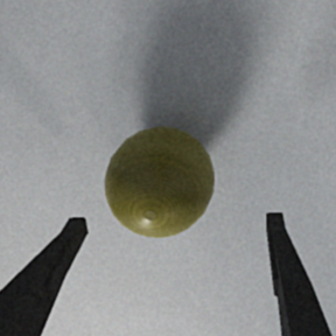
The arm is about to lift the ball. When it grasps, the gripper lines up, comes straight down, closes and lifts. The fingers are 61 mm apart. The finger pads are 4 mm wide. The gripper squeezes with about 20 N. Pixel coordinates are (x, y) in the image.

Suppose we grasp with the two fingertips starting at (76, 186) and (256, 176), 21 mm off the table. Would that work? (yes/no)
yes
